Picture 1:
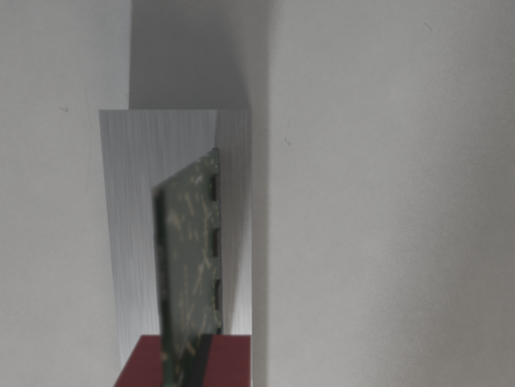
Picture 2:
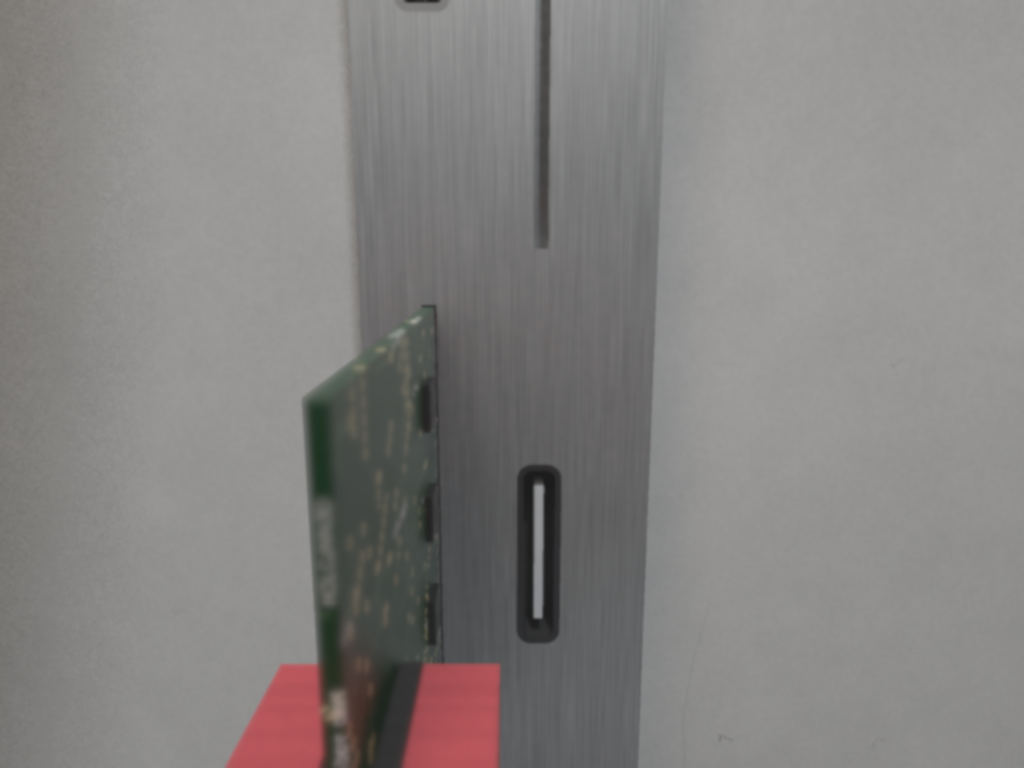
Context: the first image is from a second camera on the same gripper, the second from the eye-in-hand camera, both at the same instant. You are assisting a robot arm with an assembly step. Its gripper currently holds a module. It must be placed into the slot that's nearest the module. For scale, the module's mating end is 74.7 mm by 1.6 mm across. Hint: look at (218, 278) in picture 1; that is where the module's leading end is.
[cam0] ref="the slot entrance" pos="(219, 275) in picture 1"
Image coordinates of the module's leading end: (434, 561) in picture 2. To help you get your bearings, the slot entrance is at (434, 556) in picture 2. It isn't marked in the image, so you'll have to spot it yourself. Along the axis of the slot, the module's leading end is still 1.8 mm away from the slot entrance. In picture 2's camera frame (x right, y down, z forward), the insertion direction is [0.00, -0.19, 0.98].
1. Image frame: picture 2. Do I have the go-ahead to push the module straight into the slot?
Yes. It's lined up and straight, so guide it straight in.
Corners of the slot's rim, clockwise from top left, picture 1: (212, 152), (220, 152), (224, 383), (218, 383)
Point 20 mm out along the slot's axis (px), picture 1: (210, 309)
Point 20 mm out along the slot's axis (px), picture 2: (417, 626)
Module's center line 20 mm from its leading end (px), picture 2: (416, 633)
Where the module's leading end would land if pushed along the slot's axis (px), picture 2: (435, 555)
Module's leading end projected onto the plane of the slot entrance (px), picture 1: (218, 275)
